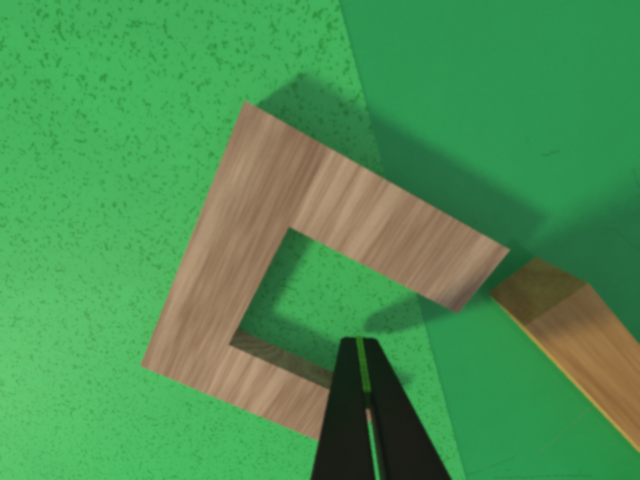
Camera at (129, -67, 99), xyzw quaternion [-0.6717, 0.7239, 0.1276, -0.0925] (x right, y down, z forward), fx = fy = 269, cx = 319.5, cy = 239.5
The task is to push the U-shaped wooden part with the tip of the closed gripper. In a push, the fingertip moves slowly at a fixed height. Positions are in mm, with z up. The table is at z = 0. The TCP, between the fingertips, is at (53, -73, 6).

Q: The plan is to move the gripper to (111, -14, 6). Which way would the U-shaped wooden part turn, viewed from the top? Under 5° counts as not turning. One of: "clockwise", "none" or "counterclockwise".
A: none
